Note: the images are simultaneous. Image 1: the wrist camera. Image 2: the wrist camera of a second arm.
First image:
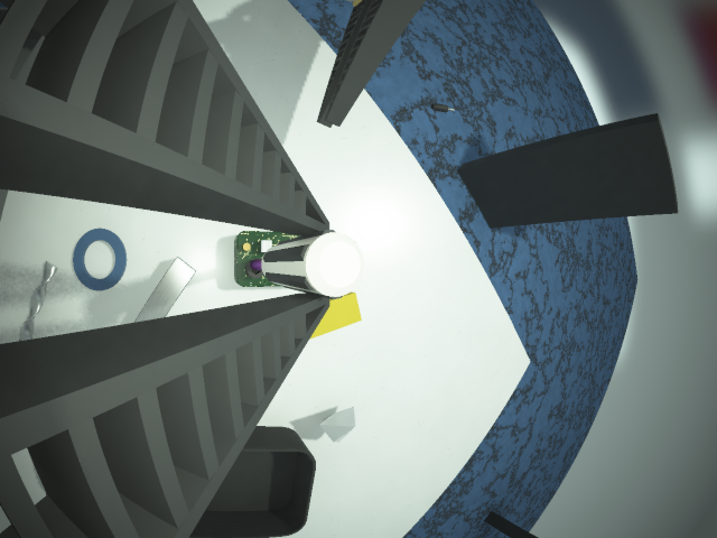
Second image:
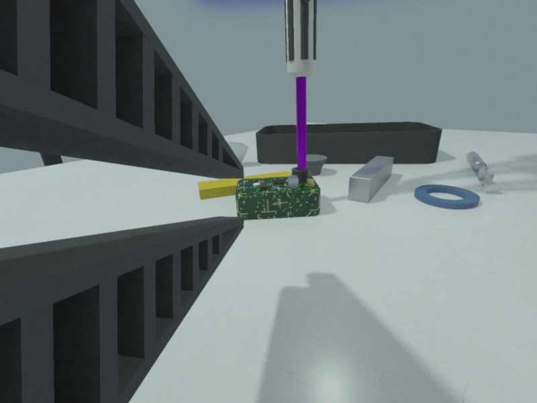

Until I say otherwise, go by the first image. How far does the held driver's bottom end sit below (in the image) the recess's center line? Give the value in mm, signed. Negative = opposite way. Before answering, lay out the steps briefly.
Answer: Tip at (254, 264), recess at (256, 269)
Gap along the axis ≈ 1.1 mm
Pushed straight in, it lands at (254, 264)
Its miss has a component of 4.5 px up in the image
Scale that way ≈ 1.43 px/mm
Offset = 4.5 / 1.43 = 3.1 mm
Answer: -3.1

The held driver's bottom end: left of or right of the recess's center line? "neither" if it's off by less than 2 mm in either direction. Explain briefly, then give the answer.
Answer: Tip at (254, 264), recess at (256, 269)
Gap along the axis ≈ 1.1 mm
Pushed straight in, it lands at (254, 264)
Its miss has a component of 1.5 px left
Scale that way ≈ 1.38 px/mm
Offset = 1.5 / 1.38 = 1.1 mm
Answer: neither

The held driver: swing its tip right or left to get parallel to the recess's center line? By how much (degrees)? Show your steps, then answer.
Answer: Tip at (254, 264)
50 mm back along its center line: (270, 264)
If it were straight, that would be at (269, 264)
The difference has a component of 1.0 px right
At about 1.77 px/mm, that's 1.0 / 1.77 = 0.6 mm
Its back end leans asin(0.6 / 50) = 1° that way, so its tip points left
Answer: right, 1 degree
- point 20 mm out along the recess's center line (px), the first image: (261, 269)
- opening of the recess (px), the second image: (299, 168)
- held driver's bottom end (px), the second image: (301, 168)
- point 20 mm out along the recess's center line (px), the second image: (299, 144)
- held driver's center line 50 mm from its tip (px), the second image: (301, 103)
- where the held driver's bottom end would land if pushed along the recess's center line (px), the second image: (301, 169)
